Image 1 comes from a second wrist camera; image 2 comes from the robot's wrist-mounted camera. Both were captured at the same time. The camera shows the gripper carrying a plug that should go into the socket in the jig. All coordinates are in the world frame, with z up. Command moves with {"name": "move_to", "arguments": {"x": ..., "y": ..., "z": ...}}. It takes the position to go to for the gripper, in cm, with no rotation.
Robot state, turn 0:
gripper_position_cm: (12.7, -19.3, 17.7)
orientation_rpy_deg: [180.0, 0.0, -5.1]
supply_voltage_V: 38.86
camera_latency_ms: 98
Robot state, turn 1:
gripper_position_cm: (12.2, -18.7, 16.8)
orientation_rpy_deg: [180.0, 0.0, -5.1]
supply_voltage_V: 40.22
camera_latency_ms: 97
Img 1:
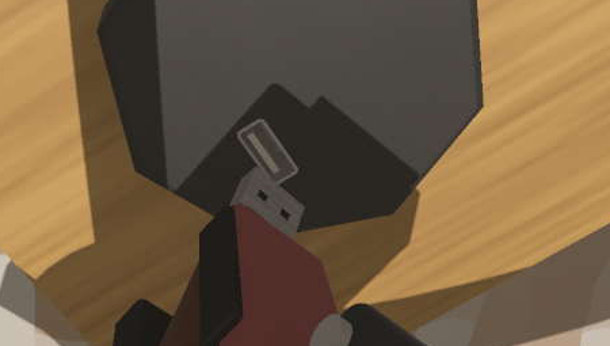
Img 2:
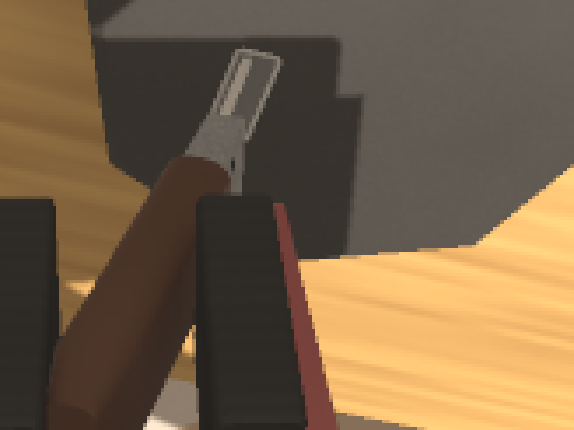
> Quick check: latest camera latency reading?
97 ms
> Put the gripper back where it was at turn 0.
{"name": "move_to", "arguments": {"x": 12.7, "y": -19.3, "z": 17.7}}
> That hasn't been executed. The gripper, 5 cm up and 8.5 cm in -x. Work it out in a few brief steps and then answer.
Now at (12.2, -18.7, 16.8)
Move by (-8.5, 0.0, 5.0)
x: 12.2 - 8.5 = 3.7
y: -18.7 + 0.0 = -18.7
z: 16.8 + 5.0 = 21.8
Answer: {"name": "move_to", "arguments": {"x": 3.7, "y": -18.7, "z": 21.8}}
